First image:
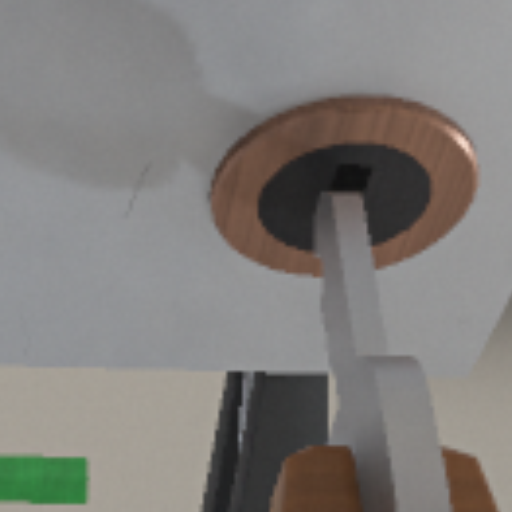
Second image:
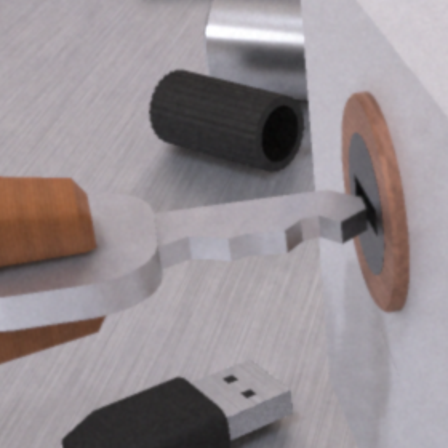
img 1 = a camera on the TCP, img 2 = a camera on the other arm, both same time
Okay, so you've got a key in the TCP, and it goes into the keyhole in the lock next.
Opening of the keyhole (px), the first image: x=343, y=200
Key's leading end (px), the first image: x=332, y=203
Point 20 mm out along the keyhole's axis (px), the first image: x=376, y=397
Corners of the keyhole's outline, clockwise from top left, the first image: x=337, y=164, x=373, y=165, x=349, y=234, x=315, y=234
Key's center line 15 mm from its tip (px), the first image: x=353, y=340
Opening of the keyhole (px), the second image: x=366, y=204
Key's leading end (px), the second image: x=364, y=213
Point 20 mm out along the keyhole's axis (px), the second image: x=169, y=233
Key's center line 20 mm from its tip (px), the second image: x=167, y=241
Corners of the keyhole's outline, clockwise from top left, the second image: x=354, y=172, x=376, y=210, x=378, y=237, x=356, y=198
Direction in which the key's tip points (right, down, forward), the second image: [0.97, -0.16, 0.21]
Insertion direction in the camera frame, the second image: [0.95, -0.16, 0.27]
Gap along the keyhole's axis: 0.3 mm
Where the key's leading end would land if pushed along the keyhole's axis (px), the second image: x=366, y=213
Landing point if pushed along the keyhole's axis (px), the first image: x=332, y=200
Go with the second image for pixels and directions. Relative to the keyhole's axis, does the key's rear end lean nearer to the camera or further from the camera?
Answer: Further
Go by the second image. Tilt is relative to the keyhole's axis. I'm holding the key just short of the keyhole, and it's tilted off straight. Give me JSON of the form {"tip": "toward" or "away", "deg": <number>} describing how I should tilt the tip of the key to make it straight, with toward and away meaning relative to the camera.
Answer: {"tip": "away", "deg": 4}
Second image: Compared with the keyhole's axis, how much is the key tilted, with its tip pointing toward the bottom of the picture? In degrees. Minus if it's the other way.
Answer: 0
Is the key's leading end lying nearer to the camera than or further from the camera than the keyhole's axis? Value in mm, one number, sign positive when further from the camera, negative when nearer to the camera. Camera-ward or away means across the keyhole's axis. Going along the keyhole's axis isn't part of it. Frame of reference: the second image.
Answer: 0.4
